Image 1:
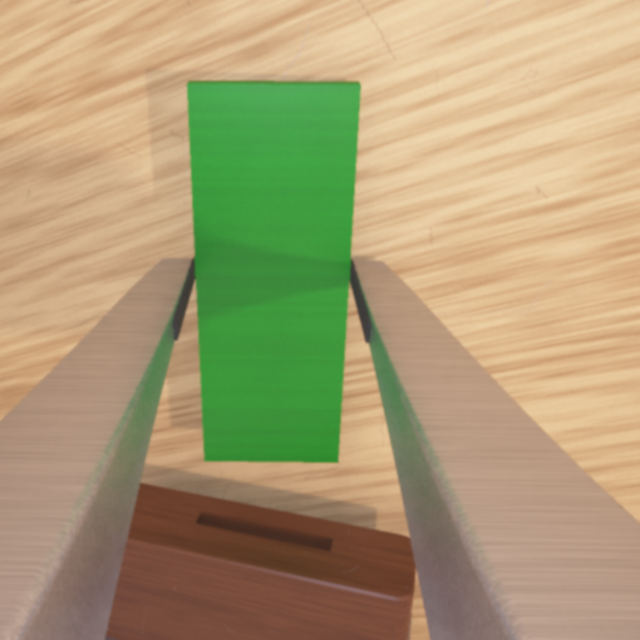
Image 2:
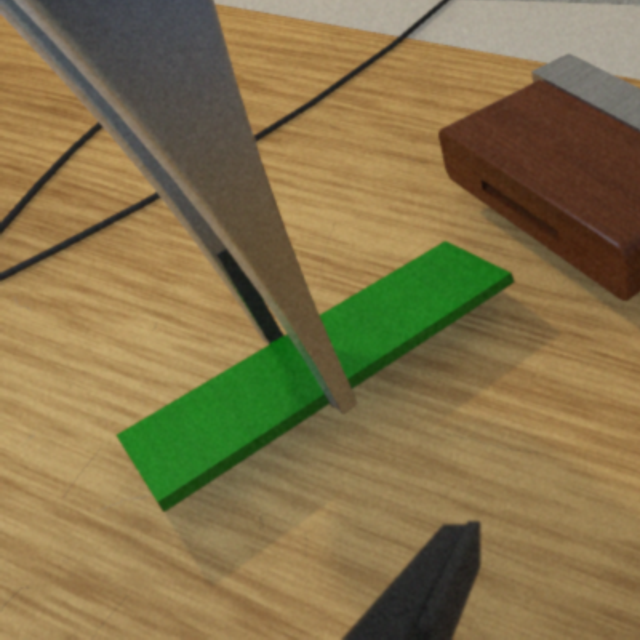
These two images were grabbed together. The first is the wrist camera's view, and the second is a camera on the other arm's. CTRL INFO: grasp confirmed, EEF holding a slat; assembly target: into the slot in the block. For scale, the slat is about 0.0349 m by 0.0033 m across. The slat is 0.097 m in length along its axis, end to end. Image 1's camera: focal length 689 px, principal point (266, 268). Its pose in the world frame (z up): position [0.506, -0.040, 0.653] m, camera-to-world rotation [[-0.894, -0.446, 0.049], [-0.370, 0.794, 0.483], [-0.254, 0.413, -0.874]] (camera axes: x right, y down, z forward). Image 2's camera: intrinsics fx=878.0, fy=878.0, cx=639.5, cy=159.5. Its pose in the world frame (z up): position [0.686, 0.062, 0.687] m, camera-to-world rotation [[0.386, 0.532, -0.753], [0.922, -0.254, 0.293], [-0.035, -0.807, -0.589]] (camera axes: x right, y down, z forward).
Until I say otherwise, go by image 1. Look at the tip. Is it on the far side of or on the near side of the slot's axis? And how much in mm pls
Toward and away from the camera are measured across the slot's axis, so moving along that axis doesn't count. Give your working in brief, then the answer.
Image 1: tip at (271, 458), slot at (263, 530)
Image 2: tip at (479, 260), slot at (518, 209)
Let g be the gap along the axis, d the offset away from image 1's camera, and s the offset to the right in image 1
s ≈ 1.9 mm
In image 1 it looks 17.6 mm out along the axis: 0.69 g + 0.72 d - 0.01 s = 17.6
In image 2 it looks 6.9 mm across the axis (down is positive): 0.87 d - 0.49 s = 6.9
Solving: g = 16.1 mm, d = 9.0 mm
Answer: far side, 9.0 mm
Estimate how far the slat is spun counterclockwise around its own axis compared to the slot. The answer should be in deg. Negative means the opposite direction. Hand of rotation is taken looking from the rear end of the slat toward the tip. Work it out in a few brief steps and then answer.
Across its tip, its midline runs from (204, 457) to (338, 459)
Matched to the slot, that would run from (208, 447) to (337, 470)
So it's rolled about 14° counterclockwise
Answer: 14
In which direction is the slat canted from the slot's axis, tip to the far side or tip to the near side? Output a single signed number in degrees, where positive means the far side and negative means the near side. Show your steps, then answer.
If it were straight, the slat would be seen about 49° from end-on
It's seen about 49° from end-on
Its rear end leans 49 - 49 = 0°
Answer: 0
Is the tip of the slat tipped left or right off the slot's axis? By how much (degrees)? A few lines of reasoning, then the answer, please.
Tip at (271, 458)
50 mm back along its center line: (272, 288)
If it were straight, that would be at (272, 288)
The difference has a component of 0.5 px left
At about 4.33 px/mm, that's 0.5 / 4.33 = 0.1 mm
Its rear end leans asin(0.1 / 50) = 0° that way
Answer: 0°
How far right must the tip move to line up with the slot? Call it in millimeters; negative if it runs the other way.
-1.9
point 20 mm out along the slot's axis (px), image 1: (263, 470)
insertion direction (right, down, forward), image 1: [0.00, 0.90, 0.43]
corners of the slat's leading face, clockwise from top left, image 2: (445, 240), (512, 272), (515, 282), (449, 249)
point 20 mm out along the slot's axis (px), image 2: (462, 242)
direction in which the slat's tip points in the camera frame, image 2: [0.71, -0.44, 0.56]
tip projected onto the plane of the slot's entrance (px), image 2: (522, 233)
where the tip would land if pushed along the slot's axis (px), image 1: (270, 505)
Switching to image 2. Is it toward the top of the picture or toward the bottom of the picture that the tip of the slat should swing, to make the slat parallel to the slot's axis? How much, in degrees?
0°
